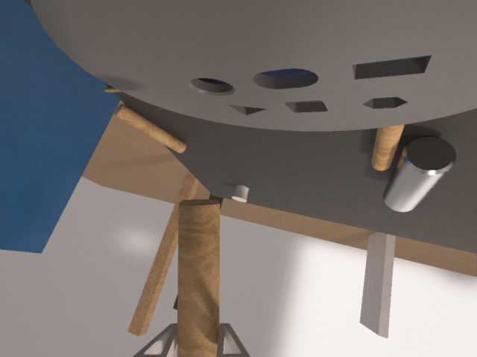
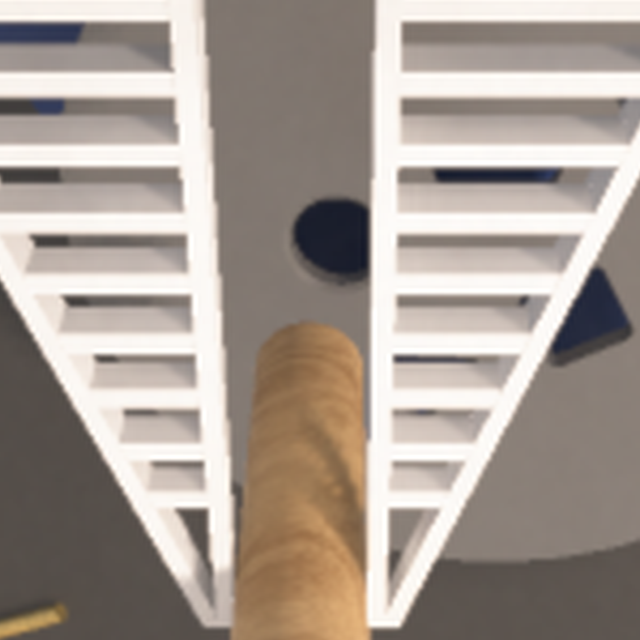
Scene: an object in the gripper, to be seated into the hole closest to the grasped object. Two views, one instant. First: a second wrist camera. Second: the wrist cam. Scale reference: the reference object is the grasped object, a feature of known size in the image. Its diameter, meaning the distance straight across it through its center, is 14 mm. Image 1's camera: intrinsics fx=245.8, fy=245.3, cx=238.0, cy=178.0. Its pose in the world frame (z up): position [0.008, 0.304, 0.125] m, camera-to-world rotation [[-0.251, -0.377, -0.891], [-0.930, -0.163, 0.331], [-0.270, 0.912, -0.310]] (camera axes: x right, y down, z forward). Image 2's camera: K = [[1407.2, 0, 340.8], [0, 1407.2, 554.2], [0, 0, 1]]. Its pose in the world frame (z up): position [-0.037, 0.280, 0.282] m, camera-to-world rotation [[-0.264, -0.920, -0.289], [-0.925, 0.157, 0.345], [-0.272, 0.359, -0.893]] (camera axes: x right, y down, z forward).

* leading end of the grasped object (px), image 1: [199, 200]
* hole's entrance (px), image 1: [211, 87]
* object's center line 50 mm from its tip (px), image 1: [198, 348]
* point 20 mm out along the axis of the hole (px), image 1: [206, 143]
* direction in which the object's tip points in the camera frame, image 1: [0.00, -1.00, 0.02]
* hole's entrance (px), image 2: [337, 245]
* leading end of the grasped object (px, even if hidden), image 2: [308, 365]
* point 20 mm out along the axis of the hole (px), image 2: [323, 313]
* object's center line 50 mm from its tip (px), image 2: [300, 619]
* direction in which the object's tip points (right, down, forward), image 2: [0.00, -0.63, 0.78]
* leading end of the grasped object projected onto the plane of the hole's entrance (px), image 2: [339, 219]
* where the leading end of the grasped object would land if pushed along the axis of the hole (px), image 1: [211, 83]

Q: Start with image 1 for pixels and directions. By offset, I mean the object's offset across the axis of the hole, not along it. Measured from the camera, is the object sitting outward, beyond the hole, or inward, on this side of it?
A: Inward

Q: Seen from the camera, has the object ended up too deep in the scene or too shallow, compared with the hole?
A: Too shallow

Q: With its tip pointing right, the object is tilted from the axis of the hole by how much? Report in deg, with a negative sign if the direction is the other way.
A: -5

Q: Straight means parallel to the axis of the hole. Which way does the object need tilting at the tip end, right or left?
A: Right

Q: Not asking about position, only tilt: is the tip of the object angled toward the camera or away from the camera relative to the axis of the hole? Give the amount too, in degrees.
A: away, 3°

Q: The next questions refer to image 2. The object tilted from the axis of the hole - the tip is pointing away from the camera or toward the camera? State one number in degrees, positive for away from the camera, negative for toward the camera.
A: 3

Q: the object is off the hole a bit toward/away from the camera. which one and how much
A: toward, 4.4 mm

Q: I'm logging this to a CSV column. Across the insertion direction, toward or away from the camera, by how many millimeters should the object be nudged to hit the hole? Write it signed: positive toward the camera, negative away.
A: -4.4
